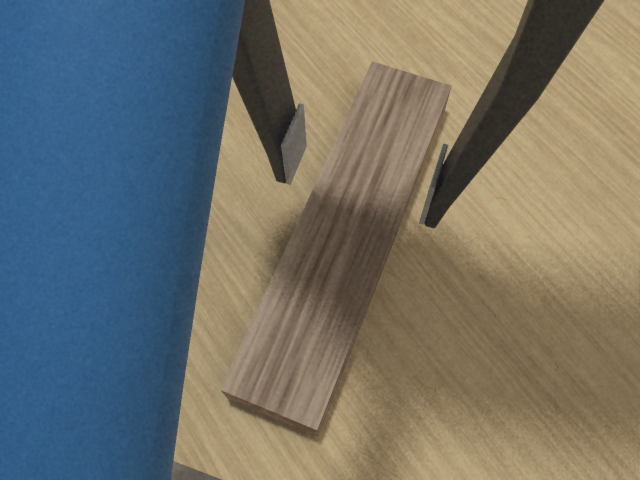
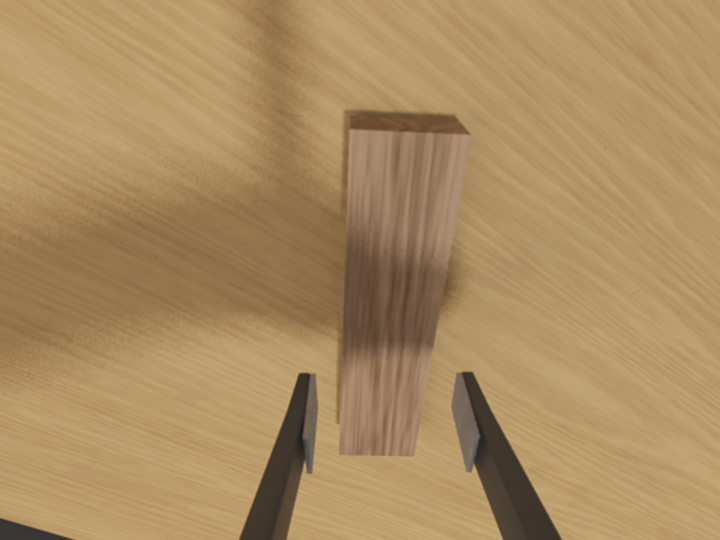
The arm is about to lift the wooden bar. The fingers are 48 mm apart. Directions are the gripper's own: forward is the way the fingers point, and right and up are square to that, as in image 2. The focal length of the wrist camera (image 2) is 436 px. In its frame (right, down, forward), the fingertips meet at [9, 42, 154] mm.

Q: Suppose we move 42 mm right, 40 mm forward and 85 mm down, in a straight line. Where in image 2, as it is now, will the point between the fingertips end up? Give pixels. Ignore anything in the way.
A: [454, 444]

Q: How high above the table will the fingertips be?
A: 6 mm

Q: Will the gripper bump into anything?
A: Yes

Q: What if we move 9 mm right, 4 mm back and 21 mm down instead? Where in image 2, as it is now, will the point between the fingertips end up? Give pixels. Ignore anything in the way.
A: [407, 438]

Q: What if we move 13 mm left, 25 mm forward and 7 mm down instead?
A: [350, 355]

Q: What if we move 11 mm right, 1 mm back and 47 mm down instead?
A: [409, 472]

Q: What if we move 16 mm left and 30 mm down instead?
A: [341, 444]
